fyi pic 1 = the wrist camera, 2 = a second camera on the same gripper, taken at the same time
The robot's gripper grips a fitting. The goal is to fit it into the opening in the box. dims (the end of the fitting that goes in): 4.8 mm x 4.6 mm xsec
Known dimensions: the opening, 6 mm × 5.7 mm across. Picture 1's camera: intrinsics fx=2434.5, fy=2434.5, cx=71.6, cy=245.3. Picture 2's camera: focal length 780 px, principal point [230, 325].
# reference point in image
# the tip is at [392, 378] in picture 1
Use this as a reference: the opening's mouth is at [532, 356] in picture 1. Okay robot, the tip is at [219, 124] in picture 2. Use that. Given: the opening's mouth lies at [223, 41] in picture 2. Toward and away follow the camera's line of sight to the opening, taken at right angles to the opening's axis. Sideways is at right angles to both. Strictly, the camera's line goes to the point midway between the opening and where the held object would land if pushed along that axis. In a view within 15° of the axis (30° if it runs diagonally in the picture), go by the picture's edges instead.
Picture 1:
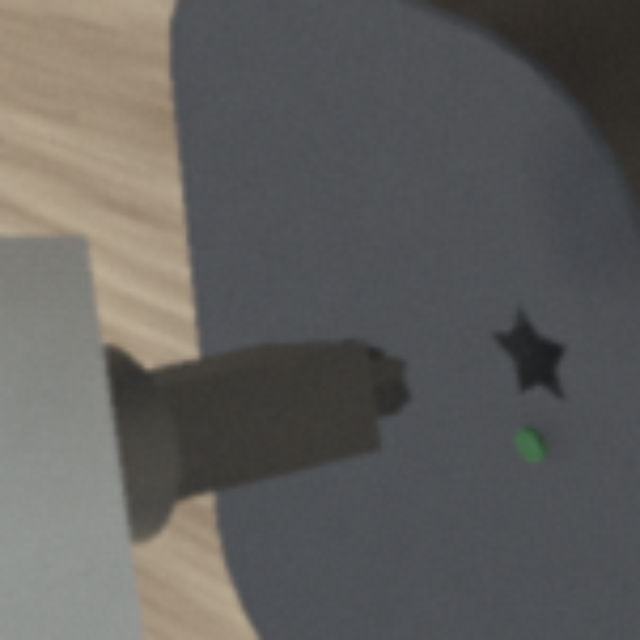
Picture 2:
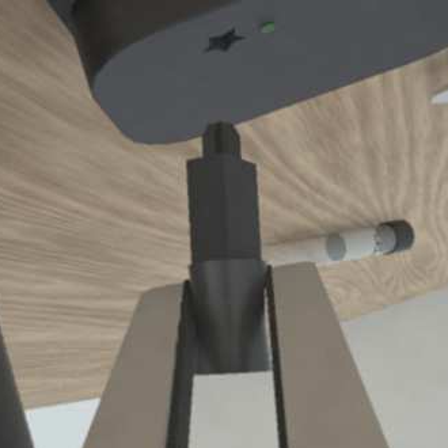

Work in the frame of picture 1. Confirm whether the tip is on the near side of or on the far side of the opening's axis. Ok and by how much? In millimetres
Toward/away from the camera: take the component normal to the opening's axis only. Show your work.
Picture 1: tip at [392, 378], opening at [532, 356]
Picture 2: tip at [219, 124], opening at [223, 41]
Let g be the gap along the axis, d the offset away from picture 1's camera, and s the offset downward in picture 1
s ≈ -2.6 mm
In picture 1 it looks 6.7 mm out along the axis: 0.81 g + 0.59 d + 0.01 s = 6.7
In picture 2 it looks -3.6 mm across the axis (right is positive): 0.68 d + 0.73 s = -3.6
Solving: g = 10.1 mm, d = -2.5 mm
So: near side, 2.5 mm
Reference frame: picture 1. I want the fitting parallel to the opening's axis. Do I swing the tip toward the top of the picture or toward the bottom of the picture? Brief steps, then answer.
Tip at [392, 378]
10 mm back along its center line: [239, 414]
If it were straight, that would be at [243, 462]
The difference has a component of 43.4 px toward the top of the picture
At about 20.43 px/mm, that's 43.4 / 20.43 = 2.1 mm
Its tail end leans asin(2.1 / 10) = 12° that way, so its tip points toward the bottom of the picture
So: up
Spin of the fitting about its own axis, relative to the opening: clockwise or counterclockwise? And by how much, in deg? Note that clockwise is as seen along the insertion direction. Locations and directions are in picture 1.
counterclockwise, 25°
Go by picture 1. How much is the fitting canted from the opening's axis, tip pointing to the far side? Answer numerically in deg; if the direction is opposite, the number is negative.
+9
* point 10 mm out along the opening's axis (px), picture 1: [396, 435]
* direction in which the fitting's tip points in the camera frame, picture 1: [0.82, -0.14, 0.55]
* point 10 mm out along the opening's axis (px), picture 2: [247, 114]
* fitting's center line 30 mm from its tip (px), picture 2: [232, 364]
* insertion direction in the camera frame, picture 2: [-0.30, -0.95, 0.10]
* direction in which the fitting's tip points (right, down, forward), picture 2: [-0.05, -1.00, 0.04]
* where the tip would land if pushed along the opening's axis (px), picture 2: [196, 51]
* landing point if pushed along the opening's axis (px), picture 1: [531, 300]
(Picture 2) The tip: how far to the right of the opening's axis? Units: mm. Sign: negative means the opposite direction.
-3.6
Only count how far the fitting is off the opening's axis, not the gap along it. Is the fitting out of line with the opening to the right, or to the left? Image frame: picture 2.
left
